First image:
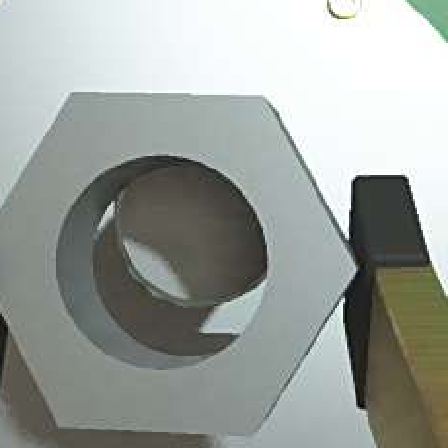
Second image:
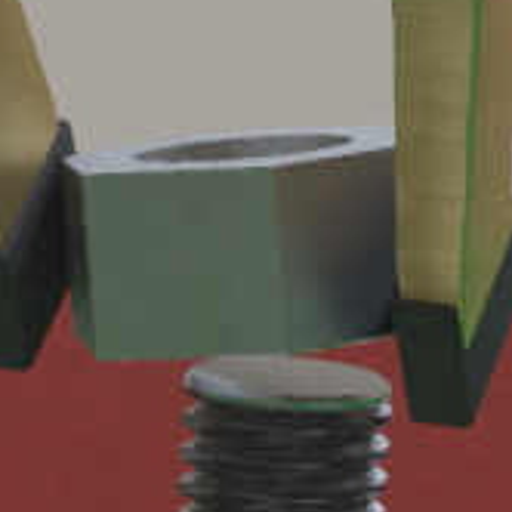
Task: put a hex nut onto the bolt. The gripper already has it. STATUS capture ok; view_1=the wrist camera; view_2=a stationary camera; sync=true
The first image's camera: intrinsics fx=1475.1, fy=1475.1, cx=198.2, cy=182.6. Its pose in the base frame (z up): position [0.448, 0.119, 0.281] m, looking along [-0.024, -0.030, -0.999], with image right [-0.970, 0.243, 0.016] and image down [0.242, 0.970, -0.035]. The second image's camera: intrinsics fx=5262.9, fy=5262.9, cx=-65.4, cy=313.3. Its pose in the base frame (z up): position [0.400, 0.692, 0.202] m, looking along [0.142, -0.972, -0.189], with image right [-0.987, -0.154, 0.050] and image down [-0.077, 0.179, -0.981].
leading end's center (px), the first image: (186, 260)

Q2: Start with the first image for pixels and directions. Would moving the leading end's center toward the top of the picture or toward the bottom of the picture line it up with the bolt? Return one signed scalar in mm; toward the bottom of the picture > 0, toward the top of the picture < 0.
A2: -5

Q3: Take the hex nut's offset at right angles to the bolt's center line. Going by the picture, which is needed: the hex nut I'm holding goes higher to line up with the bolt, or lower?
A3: higher
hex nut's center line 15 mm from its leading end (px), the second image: (246, 197)
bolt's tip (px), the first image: (202, 218)

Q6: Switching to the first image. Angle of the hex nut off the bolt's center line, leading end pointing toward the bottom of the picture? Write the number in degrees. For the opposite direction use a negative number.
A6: 0
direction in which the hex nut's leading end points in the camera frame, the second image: [0.09, 0.99, 0.12]
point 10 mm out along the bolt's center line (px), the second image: (294, 287)

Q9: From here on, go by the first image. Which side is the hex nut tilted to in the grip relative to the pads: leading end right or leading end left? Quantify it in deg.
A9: 9 degrees right

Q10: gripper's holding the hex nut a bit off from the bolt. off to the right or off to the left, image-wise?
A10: to the left

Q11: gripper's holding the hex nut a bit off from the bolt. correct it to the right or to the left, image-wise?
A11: to the right
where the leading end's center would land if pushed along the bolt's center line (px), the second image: (254, 381)
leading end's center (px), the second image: (257, 331)

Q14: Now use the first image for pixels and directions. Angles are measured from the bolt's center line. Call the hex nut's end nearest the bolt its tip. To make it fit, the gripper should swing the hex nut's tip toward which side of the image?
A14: Left

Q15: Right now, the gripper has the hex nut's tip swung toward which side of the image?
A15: Right
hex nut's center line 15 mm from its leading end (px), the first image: (168, 261)
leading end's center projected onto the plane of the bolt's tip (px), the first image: (186, 259)
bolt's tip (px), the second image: (288, 375)
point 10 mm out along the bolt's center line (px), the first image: (203, 217)
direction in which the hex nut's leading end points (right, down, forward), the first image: [0.14, 0.04, 0.99]

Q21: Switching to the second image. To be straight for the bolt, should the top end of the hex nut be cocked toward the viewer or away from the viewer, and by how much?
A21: Toward the viewer, 3°

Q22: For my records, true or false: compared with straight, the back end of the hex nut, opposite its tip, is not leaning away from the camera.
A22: False
